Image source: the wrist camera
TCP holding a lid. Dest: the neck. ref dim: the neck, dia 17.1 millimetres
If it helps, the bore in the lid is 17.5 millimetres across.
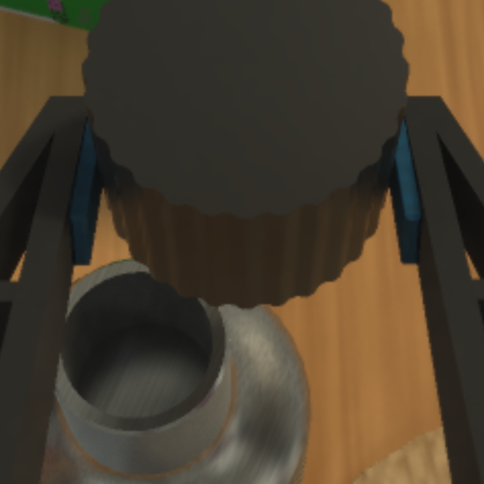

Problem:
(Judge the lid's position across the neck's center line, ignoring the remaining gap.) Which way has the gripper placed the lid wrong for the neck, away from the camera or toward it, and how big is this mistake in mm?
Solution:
Away from the camera, 3.0 mm.
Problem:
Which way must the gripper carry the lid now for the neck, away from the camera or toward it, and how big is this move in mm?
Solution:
Toward the camera, 3.0 mm.
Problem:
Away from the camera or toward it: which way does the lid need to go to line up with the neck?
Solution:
toward
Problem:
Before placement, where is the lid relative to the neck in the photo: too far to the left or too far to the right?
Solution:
It's too far to the right.
